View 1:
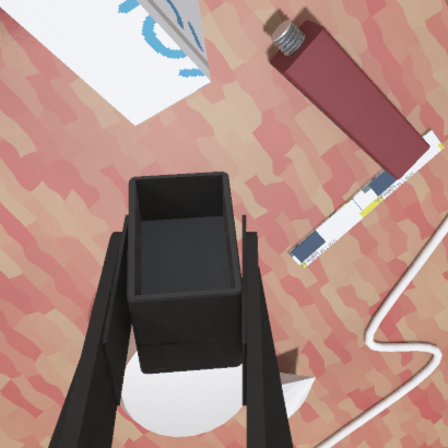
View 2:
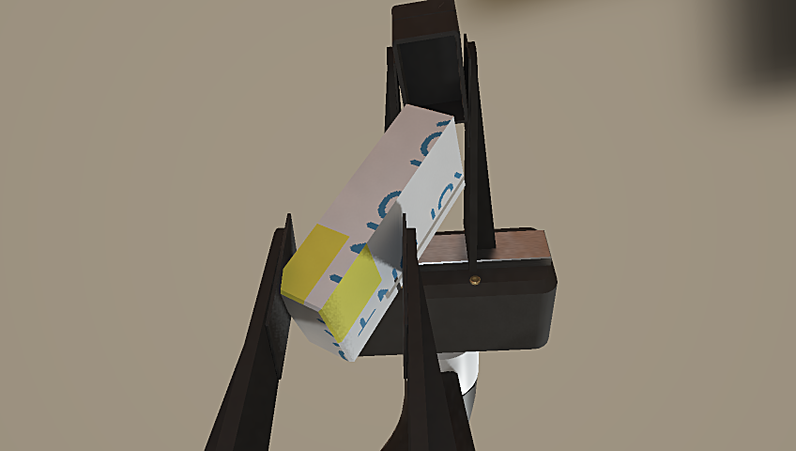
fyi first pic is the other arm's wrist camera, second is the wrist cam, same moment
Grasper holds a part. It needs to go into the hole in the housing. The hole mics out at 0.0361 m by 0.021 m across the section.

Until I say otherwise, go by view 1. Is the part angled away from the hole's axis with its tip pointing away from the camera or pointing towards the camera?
Away
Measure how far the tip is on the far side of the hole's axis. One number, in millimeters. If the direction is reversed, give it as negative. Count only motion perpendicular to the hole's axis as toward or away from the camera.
4.8
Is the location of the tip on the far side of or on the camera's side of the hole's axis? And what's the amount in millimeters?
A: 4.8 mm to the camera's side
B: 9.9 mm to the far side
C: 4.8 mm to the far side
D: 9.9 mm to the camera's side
C
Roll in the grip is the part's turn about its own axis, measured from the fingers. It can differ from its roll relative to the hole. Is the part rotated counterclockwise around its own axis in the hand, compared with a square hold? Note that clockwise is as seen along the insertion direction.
Yes
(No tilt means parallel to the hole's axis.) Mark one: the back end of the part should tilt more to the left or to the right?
right
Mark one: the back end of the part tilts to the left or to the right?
left
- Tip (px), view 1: (168, 47)
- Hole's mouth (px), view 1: (181, 230)
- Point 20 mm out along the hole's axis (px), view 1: (175, 160)
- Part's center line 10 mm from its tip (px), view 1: (133, 10)
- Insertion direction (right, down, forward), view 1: [-0.01, 0.67, 0.74]
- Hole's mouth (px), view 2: (432, 84)
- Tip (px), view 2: (438, 144)
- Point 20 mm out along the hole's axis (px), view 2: (435, 115)
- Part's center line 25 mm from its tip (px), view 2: (398, 203)
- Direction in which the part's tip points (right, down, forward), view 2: [0.50, -0.75, 0.43]
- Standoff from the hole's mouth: 42.9 mm
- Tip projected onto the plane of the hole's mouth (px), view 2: (431, 72)
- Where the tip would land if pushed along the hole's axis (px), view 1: (182, 215)
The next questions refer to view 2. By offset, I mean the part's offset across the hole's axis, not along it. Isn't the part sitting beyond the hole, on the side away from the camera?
No
